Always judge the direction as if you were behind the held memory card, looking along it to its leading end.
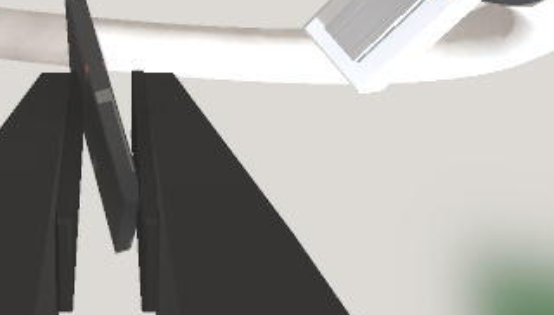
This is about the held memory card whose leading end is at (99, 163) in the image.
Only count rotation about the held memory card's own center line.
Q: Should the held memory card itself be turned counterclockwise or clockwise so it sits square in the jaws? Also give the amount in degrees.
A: 16 degrees clockwise

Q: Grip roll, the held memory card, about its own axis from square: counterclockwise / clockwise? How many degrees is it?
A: 16 degrees counterclockwise

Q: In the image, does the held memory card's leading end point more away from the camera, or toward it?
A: Away
